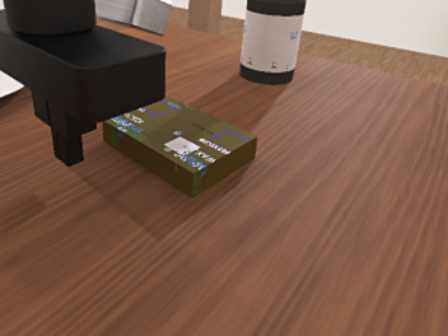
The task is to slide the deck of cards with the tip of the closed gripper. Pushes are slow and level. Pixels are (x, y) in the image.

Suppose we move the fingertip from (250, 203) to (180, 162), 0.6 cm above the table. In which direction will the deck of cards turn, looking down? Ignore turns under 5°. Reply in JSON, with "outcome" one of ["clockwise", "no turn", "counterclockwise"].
{"outcome": "clockwise"}
